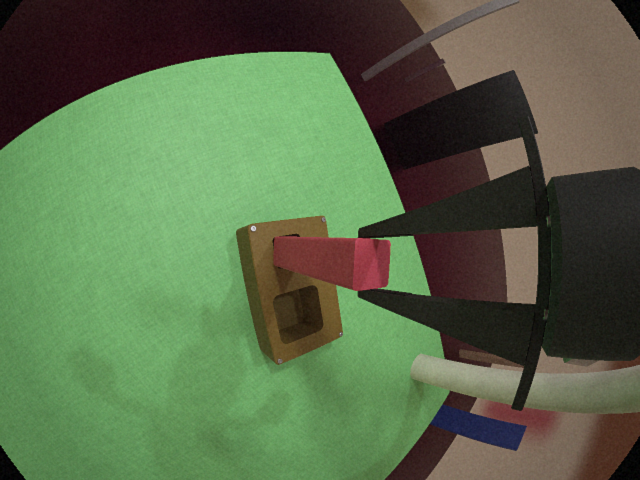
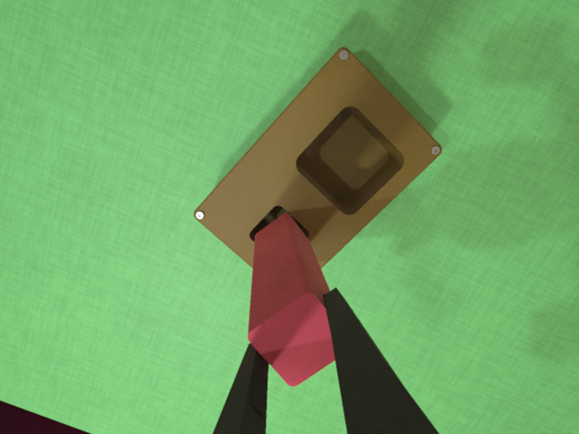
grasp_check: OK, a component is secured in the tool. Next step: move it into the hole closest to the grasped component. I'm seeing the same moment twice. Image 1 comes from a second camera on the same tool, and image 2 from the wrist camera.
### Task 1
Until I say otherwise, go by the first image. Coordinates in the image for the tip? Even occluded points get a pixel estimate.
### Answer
[287, 251]
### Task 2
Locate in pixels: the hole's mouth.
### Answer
[288, 250]
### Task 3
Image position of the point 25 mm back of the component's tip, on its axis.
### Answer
[297, 252]
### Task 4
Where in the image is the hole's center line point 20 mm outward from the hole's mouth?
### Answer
[297, 250]
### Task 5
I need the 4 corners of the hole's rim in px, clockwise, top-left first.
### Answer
[271, 237], [299, 233], [304, 263], [277, 269]
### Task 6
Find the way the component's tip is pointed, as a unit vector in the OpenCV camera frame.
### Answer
[-0.51, -0.01, 0.86]
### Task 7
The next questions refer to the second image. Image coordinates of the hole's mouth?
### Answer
[279, 234]
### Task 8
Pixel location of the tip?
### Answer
[282, 239]
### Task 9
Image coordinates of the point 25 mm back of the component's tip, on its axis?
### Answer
[284, 250]
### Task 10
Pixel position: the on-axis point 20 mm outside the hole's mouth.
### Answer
[277, 243]
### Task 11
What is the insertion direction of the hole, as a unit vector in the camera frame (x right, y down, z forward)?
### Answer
[0.03, -0.24, 0.97]
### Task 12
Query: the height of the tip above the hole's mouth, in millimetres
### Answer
3.8
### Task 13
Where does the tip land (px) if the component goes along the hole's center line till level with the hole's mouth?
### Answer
[282, 238]
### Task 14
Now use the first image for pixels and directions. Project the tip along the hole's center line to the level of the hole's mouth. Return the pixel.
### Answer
[285, 251]
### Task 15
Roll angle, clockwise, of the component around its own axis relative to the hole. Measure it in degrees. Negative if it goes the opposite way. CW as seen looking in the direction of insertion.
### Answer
11
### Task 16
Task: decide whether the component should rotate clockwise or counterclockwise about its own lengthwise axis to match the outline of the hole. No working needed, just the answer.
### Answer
Counterclockwise
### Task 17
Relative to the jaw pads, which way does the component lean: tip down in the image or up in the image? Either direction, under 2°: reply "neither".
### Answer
Up
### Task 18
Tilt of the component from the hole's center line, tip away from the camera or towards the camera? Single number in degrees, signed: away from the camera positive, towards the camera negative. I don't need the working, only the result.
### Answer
4
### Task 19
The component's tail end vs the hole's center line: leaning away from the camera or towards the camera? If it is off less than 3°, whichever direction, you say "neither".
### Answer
Towards
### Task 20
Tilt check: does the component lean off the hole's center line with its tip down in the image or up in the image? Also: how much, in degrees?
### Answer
5° up
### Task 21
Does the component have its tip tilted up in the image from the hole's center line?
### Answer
Yes
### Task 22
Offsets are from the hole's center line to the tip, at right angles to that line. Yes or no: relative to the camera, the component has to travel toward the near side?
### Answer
No
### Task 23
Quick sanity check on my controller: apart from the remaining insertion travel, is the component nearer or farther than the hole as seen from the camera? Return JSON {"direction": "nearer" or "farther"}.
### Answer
{"direction": "nearer"}
